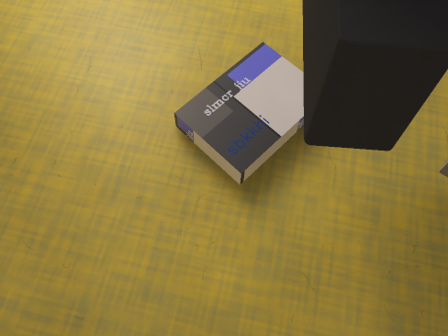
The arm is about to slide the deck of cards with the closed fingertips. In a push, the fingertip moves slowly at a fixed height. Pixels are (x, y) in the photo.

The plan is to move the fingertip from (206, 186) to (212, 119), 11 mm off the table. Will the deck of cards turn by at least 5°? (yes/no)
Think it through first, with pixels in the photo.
In the photo, it goes mostly up.
The center of mass is at (252, 109).
The push's line passes left of the center of mass.
Pushing up, left of the center of mass, turns it clockwise.
Answer: yes
